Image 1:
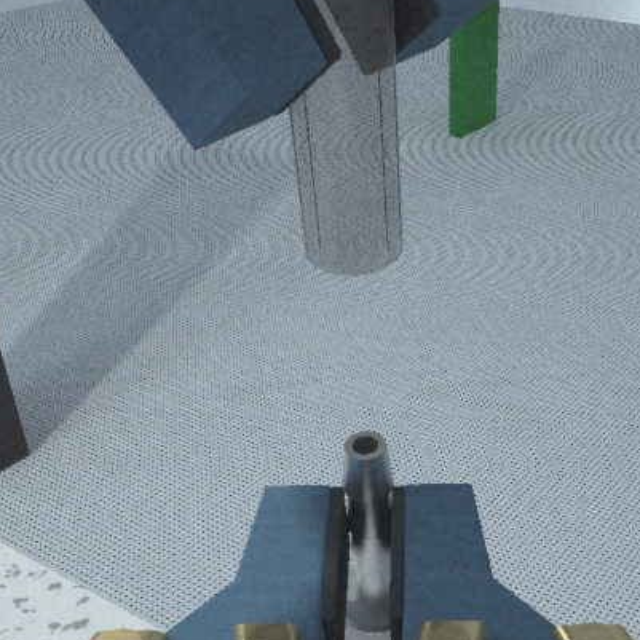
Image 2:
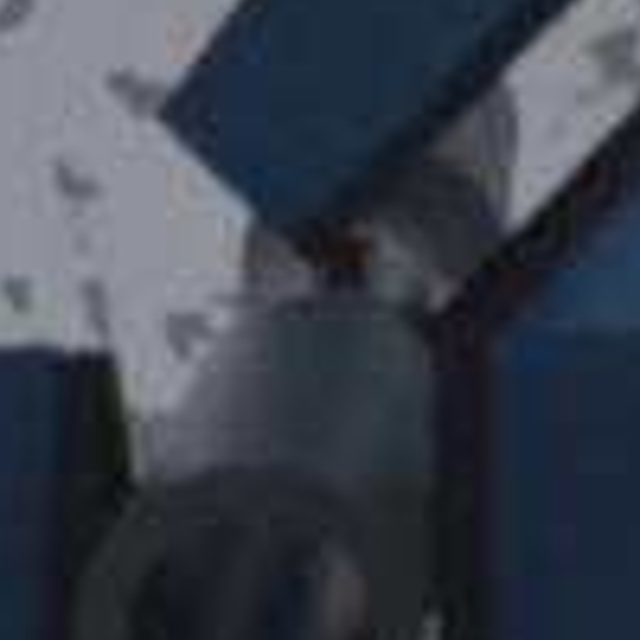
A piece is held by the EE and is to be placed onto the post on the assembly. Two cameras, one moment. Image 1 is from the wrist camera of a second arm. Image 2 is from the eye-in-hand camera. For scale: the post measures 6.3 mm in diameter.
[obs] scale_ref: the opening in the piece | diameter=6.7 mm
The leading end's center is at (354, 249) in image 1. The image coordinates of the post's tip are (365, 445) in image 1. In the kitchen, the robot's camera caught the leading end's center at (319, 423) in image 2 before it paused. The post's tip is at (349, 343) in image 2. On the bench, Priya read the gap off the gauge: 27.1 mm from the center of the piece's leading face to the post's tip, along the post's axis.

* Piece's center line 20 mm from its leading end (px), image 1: (338, 45)
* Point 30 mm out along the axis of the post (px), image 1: (347, 219)
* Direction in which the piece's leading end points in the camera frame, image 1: [0.01, 0.71, 0.70]
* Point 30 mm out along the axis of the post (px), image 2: (311, 460)
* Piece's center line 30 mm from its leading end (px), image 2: (265, 591)
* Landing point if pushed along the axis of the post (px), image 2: (352, 324)
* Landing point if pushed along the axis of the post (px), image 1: (369, 449)
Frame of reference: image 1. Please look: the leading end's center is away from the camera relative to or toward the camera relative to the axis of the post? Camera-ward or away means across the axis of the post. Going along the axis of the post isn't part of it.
Toward
